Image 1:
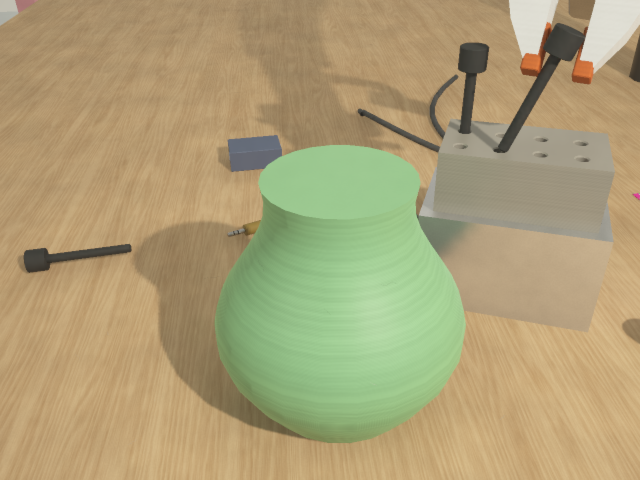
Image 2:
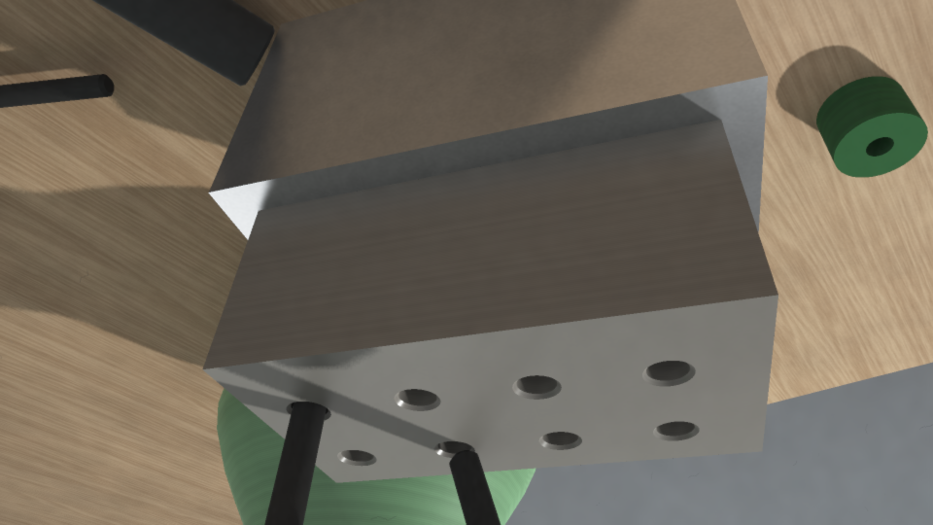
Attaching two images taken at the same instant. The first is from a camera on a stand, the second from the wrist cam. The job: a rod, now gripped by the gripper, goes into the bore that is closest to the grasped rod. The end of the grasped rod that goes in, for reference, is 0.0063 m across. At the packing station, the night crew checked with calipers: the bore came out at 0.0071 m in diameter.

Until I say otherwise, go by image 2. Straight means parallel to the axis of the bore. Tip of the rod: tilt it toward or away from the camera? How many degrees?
Toward, 10°

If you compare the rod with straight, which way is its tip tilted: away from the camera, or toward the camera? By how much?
Away from the camera, 10 degrees

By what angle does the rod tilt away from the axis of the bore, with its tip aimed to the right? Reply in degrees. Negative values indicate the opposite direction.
-18

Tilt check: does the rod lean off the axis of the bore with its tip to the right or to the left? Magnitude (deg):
Left, 18 deg

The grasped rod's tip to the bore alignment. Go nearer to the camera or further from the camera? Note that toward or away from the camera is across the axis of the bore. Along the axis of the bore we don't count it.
Nearer

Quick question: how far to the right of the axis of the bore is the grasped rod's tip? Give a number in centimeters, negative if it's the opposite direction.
0.18
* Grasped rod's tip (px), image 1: [502, 149]
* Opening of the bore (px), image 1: [499, 150]
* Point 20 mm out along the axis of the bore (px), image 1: [504, 117]
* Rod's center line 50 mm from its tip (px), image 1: [548, 69]
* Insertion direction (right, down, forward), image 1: [0.02, 0.84, 0.54]
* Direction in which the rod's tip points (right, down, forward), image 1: [-0.32, 0.77, 0.55]
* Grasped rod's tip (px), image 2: [462, 456]
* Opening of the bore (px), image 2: [454, 449]
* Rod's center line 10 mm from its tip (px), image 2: [475, 499]
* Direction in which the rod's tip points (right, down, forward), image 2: [-0.27, -0.64, 0.72]
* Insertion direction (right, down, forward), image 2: [0.04, -0.77, 0.64]
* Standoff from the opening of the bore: 0.09 cm
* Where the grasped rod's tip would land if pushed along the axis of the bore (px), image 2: [462, 452]
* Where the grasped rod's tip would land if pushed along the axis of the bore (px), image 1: [502, 151]
